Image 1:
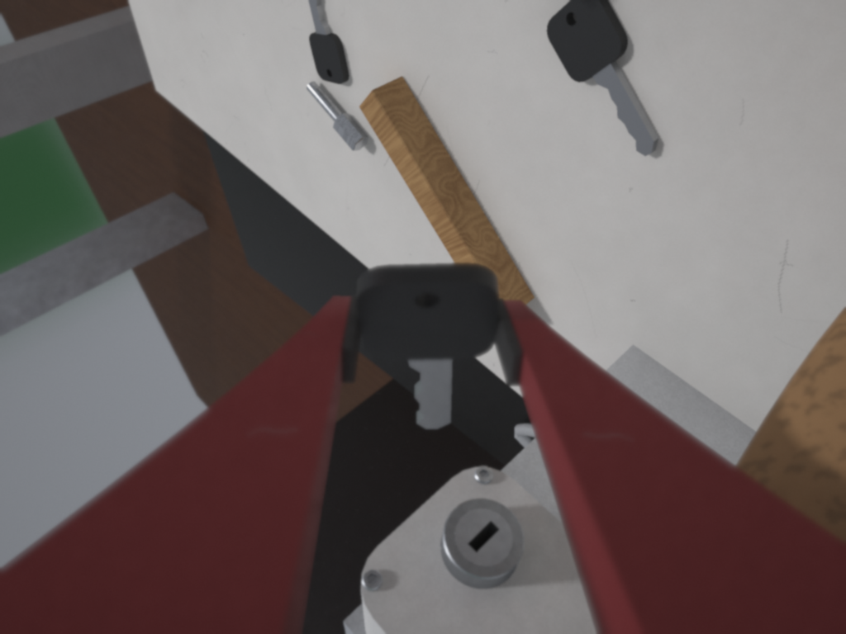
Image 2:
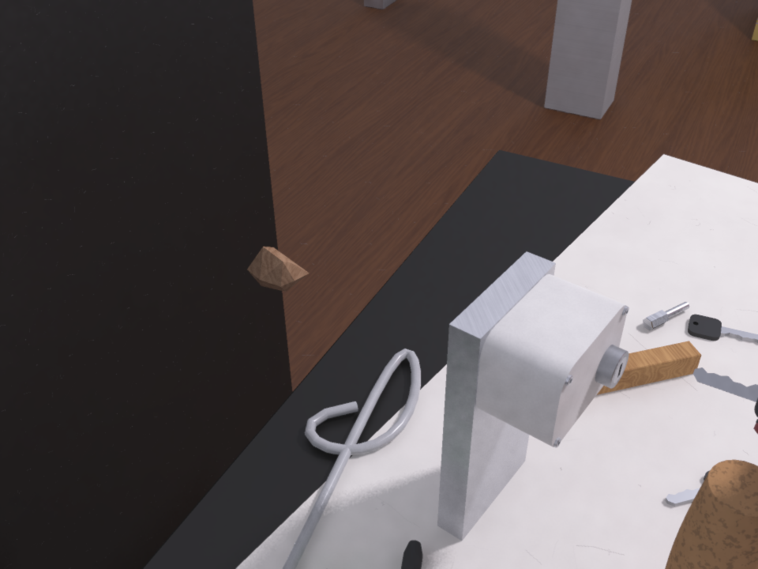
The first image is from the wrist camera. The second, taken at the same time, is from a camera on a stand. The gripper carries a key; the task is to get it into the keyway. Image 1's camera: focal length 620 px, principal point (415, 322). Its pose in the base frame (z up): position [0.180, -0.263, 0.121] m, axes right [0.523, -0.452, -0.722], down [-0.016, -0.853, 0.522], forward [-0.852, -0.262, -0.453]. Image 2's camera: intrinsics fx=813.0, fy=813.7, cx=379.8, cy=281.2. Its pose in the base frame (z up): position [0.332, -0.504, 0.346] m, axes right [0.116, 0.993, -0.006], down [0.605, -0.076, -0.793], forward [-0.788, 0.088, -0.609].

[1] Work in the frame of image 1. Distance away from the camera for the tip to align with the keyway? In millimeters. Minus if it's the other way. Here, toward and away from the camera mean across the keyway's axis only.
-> -11
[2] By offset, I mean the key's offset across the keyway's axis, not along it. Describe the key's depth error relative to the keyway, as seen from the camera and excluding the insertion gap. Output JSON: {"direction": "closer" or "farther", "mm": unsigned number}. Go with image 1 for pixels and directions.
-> {"direction": "farther", "mm": 11}
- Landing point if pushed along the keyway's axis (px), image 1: (425, 479)
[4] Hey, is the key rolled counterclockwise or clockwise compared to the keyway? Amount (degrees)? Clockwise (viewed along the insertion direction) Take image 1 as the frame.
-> 44 degrees clockwise
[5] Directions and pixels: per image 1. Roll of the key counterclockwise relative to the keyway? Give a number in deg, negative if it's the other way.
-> -44
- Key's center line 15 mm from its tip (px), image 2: (725, 382)
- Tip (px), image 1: (431, 423)
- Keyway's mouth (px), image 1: (483, 536)
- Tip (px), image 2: (694, 371)
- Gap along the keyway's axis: 30 mm
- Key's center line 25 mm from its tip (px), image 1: (429, 366)
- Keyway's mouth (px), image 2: (619, 370)
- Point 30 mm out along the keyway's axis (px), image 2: (679, 396)
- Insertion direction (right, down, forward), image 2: [-0.80, -0.37, 0.48]
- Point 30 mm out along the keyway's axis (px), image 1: (501, 485)
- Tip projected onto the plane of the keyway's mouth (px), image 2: (637, 347)
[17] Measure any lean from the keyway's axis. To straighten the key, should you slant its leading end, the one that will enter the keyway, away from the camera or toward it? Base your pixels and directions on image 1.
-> toward
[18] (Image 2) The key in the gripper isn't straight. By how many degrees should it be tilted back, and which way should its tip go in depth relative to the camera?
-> 4°, tip toward the camera
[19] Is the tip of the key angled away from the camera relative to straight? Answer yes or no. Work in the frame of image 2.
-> yes
